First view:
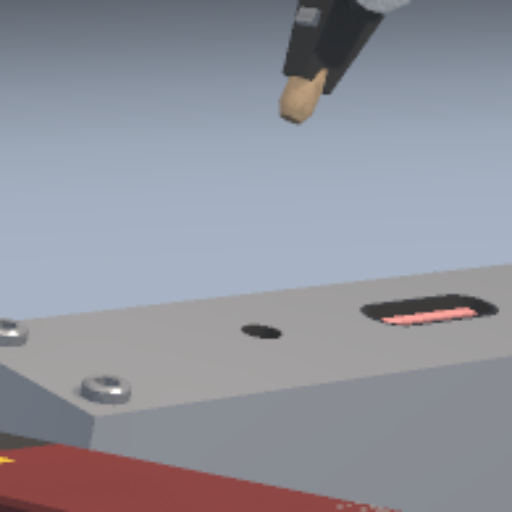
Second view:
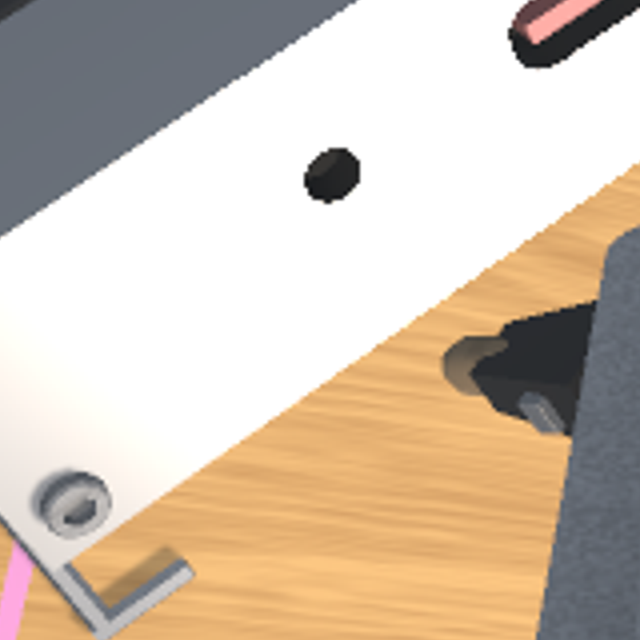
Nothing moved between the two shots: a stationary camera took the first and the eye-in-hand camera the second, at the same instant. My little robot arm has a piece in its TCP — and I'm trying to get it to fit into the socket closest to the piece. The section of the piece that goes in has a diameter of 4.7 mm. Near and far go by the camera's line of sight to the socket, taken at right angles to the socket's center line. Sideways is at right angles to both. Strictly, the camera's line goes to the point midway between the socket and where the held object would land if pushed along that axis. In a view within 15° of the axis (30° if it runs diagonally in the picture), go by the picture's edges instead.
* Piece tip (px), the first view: (290, 119)
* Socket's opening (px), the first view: (261, 331)
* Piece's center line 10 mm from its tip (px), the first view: (320, 52)
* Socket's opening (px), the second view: (333, 175)
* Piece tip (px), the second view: (455, 364)
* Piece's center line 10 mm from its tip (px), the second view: (544, 368)
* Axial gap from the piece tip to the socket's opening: 30 mm
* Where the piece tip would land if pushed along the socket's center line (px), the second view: (315, 198)
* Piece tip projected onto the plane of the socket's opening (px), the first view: (252, 335)
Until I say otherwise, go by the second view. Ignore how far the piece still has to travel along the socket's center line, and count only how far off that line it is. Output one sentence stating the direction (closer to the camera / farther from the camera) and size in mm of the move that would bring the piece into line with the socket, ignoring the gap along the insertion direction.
Move it 1 mm closer to the camera.
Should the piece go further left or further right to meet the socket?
right
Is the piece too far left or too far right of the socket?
left
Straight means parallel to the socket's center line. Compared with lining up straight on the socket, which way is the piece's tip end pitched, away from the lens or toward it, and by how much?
Away from the lens, 9°
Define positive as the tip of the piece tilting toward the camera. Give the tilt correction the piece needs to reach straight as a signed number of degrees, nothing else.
9
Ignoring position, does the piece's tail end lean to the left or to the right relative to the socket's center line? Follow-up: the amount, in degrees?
30 deg right
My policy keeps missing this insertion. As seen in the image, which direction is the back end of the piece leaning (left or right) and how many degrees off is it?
Right, 30 degrees
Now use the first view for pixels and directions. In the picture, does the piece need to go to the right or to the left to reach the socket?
It needs to go to the right.
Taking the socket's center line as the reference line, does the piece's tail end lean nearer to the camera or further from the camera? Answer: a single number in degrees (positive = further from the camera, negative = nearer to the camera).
28
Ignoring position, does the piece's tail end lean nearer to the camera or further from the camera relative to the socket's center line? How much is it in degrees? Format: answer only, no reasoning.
28 deg further
